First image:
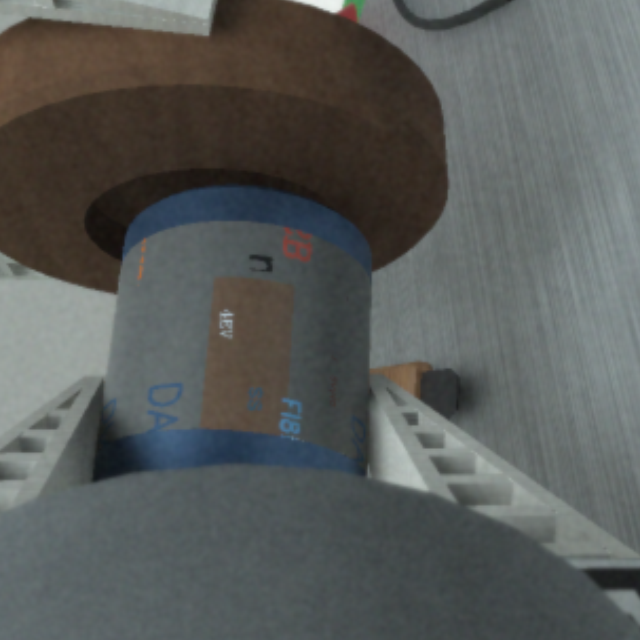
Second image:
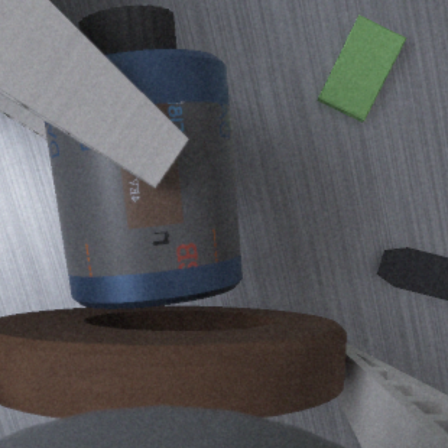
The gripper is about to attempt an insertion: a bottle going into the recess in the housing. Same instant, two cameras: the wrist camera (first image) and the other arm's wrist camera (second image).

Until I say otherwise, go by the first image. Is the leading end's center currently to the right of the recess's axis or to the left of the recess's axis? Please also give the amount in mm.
right, 7.4 mm

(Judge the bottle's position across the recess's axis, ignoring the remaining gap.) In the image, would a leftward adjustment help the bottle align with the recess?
Yes

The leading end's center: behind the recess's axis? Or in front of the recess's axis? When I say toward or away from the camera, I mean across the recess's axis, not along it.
in front

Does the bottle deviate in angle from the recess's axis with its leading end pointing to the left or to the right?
right

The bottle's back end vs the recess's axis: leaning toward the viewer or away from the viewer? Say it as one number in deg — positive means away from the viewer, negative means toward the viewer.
-6
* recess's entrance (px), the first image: (213, 231)
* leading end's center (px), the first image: (249, 249)
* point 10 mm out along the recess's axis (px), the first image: (213, 275)
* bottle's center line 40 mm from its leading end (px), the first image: (234, 436)
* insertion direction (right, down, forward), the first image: [-0.02, -0.97, 0.25]
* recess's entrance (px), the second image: (179, 319)
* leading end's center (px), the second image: (157, 292)
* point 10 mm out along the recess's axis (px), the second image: (179, 283)
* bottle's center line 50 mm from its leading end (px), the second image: (136, 107)
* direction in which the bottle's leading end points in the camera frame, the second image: [0.11, 0.95, 0.28]
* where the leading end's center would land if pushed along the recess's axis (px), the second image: (158, 316)
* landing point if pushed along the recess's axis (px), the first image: (249, 218)

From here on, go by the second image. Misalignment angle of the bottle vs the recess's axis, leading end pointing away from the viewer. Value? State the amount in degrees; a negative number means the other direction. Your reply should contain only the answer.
+5
